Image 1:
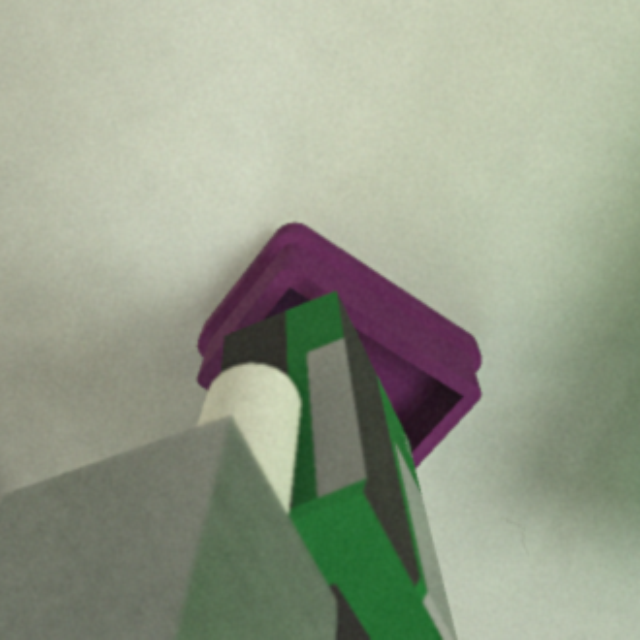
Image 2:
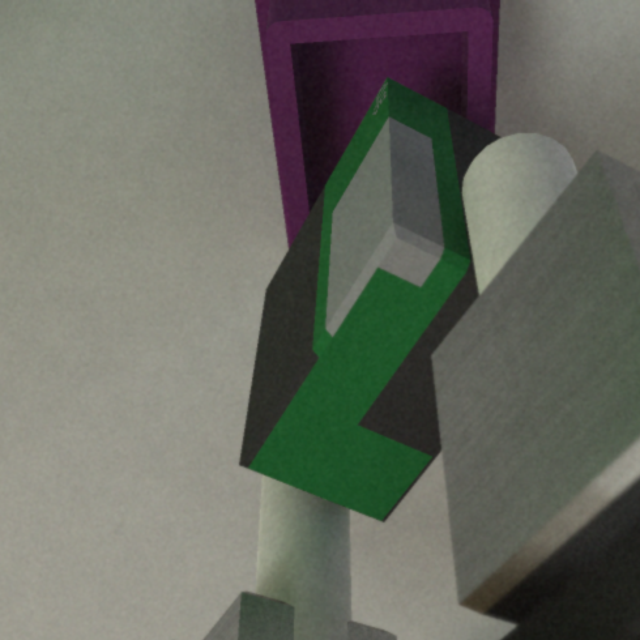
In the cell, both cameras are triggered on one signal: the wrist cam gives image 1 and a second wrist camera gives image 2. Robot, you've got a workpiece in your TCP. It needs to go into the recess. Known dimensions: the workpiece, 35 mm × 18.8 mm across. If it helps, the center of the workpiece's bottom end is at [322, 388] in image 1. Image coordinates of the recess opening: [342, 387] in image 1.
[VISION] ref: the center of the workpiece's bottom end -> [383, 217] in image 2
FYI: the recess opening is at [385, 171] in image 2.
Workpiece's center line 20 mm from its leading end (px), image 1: [332, 483]
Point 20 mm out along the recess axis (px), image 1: [342, 471]
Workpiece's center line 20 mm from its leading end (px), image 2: [385, 298]
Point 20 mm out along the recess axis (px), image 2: [389, 262]
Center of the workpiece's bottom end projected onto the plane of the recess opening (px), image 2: [383, 199]
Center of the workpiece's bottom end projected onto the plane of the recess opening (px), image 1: [323, 373]
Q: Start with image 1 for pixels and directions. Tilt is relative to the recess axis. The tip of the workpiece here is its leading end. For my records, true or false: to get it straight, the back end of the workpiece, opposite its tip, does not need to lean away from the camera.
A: True
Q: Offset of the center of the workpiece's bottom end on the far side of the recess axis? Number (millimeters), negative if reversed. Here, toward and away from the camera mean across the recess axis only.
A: -3
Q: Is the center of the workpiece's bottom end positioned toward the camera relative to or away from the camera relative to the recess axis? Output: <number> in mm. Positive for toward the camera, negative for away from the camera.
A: +3
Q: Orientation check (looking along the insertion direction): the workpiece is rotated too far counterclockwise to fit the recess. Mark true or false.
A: False
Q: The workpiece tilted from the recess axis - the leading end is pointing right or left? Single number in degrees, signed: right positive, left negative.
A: -6
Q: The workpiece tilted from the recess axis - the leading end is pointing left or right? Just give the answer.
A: Left
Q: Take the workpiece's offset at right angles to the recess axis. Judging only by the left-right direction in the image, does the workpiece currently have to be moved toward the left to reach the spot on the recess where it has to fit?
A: No
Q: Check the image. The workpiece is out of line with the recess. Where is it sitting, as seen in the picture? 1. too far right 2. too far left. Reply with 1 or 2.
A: 2
